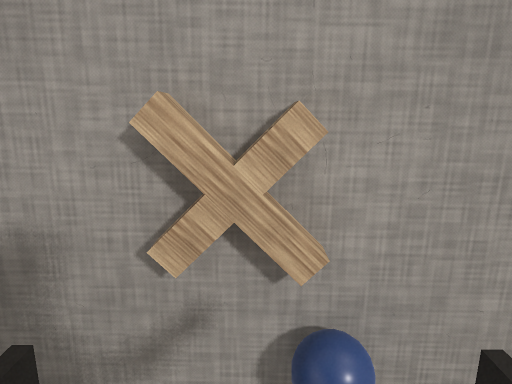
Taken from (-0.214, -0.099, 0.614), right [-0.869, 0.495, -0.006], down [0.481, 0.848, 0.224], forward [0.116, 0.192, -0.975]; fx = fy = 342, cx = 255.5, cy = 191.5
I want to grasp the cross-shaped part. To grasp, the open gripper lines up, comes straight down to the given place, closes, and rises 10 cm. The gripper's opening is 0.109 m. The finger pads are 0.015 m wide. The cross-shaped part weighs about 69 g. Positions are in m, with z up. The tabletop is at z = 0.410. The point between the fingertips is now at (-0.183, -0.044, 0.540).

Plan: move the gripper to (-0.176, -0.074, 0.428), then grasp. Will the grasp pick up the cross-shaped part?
Yes
